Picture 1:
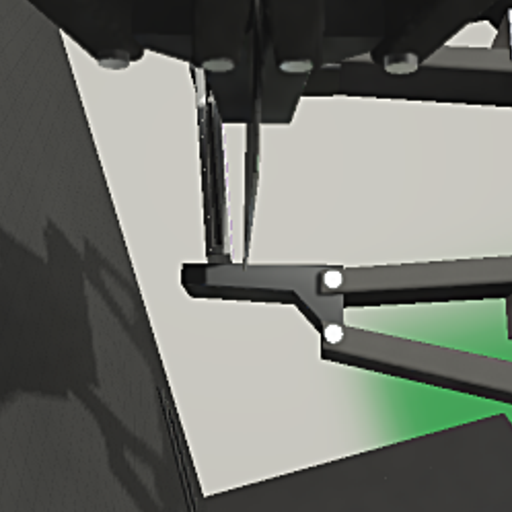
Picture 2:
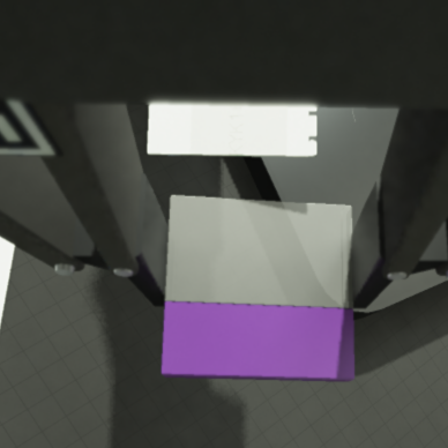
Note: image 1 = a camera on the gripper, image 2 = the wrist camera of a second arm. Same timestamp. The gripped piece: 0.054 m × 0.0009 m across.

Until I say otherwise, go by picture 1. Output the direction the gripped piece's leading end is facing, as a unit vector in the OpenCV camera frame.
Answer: [-0.02, 0.31, 0.95]
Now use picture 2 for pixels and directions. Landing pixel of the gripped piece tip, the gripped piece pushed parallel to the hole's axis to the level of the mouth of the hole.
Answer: (231, 190)
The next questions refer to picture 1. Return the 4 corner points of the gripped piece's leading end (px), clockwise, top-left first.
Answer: (246, 83), (249, 83), (246, 266), (242, 266)
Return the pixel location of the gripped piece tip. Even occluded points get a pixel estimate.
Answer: (246, 171)
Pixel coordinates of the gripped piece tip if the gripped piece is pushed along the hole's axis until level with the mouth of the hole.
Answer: (247, 184)
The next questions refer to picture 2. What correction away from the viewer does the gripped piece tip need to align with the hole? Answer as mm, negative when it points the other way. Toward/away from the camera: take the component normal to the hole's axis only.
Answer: 9.9
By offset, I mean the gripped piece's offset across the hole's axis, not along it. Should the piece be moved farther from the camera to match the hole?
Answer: Yes
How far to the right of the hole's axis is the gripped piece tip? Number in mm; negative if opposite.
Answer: -10.1
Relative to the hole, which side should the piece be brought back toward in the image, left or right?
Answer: Right
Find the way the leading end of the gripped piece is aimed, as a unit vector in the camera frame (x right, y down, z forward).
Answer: [-0.01, 0.99, -0.14]
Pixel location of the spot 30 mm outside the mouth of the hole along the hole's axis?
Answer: (263, 123)
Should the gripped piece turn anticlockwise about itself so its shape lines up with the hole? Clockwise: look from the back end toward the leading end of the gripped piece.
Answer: yes
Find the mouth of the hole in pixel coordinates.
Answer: (261, 204)
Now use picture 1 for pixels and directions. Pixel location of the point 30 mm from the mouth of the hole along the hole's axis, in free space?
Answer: (205, 112)
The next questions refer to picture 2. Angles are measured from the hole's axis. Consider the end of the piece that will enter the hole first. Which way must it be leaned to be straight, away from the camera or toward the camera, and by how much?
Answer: Toward the camera, 2°
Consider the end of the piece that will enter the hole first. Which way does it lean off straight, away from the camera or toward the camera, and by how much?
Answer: Away from the camera, 2°
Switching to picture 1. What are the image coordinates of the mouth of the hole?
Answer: (211, 151)
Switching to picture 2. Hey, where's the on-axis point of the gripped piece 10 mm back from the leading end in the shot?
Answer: (232, 126)
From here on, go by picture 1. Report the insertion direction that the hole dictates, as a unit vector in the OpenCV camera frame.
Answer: [0.01, 0.31, 0.95]
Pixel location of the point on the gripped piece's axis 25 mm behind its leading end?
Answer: (249, 141)
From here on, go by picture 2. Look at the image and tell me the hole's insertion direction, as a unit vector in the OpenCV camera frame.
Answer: [-0.02, 0.98, -0.18]
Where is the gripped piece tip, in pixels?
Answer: (232, 155)
